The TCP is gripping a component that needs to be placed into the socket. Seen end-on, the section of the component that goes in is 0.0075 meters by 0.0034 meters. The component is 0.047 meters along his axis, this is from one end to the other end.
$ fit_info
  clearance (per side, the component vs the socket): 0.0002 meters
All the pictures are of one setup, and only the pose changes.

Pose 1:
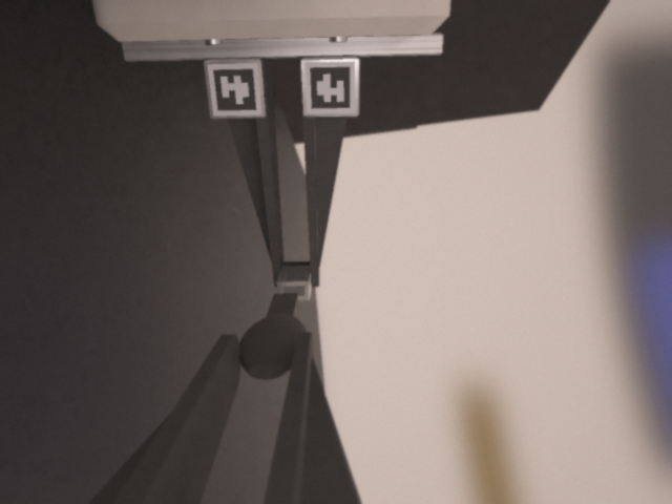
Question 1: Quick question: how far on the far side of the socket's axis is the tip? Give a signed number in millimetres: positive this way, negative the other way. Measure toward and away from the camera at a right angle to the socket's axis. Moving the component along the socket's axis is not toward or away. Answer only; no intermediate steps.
-2.9

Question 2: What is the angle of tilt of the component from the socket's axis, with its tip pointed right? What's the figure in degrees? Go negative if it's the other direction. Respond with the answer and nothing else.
0

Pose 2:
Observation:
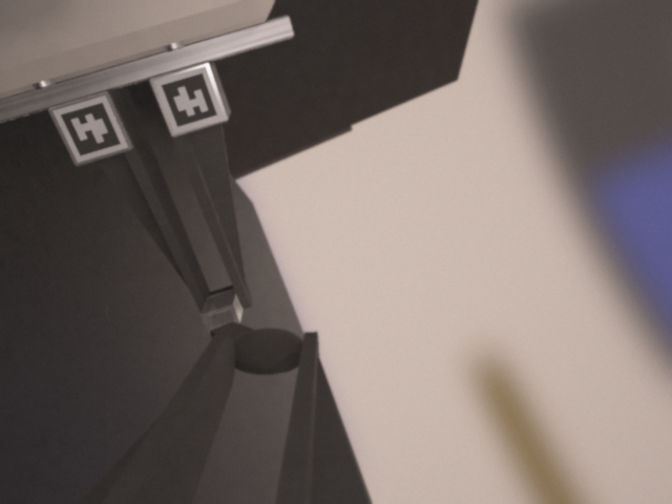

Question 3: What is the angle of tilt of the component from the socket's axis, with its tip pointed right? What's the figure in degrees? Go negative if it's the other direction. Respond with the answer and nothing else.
-21

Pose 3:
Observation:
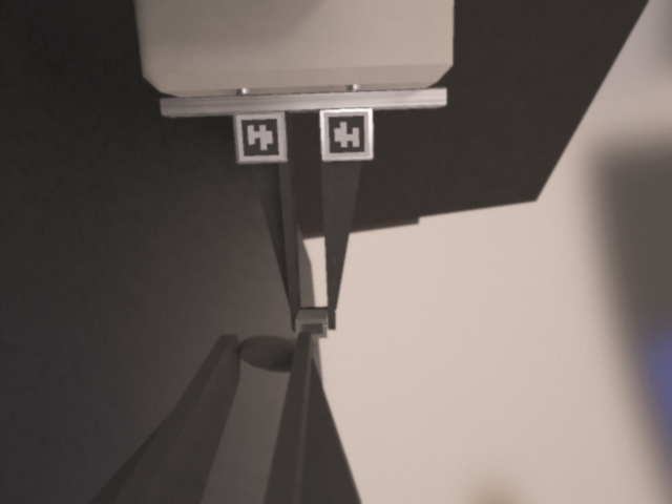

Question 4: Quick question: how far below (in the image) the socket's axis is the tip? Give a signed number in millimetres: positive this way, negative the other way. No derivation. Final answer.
1.5

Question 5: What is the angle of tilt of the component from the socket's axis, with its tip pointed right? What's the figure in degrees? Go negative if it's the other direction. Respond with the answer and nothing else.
9

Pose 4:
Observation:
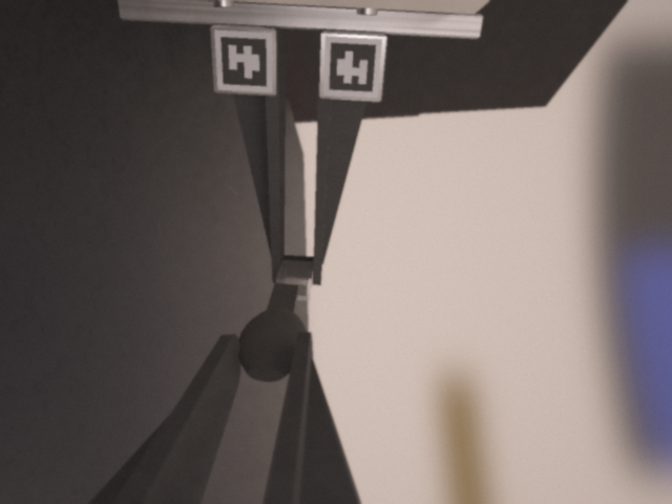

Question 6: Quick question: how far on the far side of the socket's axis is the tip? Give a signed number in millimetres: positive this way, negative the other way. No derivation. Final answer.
-0.2

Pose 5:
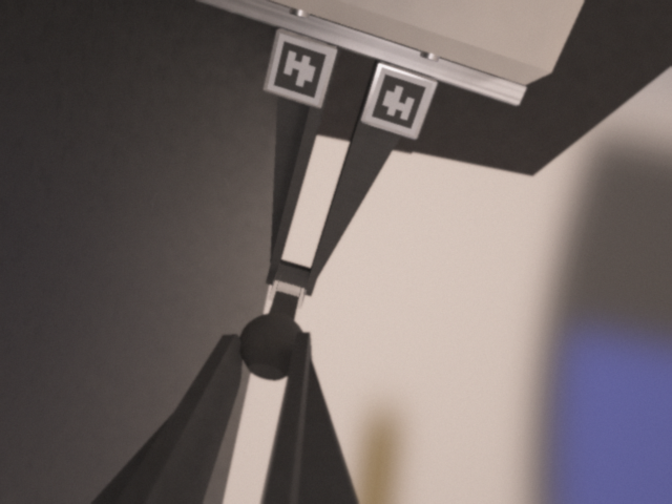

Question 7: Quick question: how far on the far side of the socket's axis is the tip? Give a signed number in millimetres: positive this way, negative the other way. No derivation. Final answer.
-0.1

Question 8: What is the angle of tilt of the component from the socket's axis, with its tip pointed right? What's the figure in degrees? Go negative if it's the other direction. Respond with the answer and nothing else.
0
